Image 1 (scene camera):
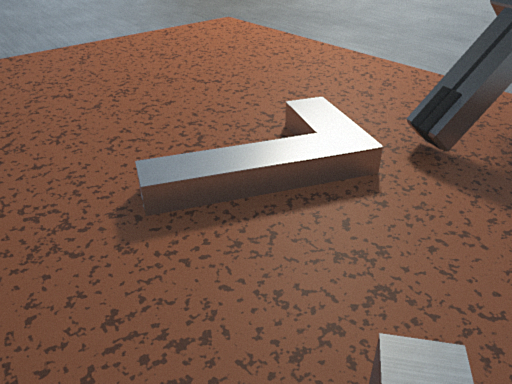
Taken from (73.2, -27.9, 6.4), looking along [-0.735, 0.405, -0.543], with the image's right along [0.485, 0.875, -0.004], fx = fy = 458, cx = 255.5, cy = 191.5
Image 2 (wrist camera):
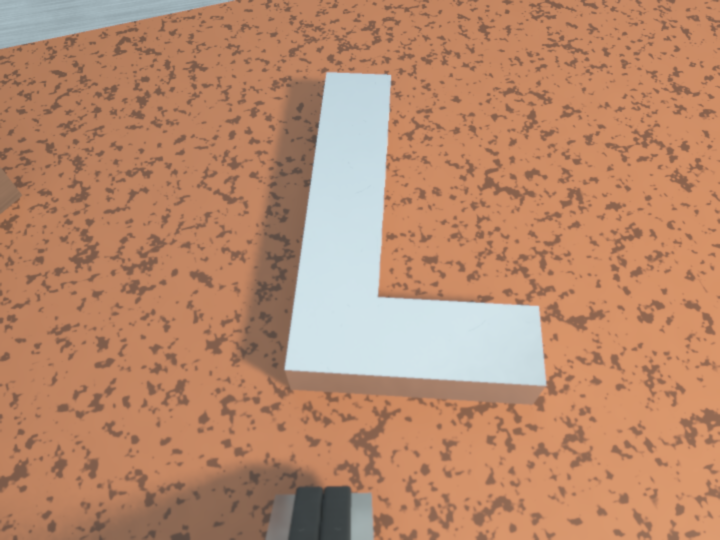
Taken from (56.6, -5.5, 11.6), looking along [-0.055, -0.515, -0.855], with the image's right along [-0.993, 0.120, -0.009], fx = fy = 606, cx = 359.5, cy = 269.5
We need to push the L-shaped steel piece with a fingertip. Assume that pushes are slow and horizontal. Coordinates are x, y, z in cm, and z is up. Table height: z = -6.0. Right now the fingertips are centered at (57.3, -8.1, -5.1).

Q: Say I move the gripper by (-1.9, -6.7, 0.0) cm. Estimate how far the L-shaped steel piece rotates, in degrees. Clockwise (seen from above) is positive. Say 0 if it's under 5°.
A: 0

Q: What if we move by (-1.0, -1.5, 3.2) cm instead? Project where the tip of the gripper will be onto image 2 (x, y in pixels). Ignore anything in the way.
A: (354, 419)

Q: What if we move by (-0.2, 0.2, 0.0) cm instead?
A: (333, 528)

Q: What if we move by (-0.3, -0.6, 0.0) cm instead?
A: (335, 493)
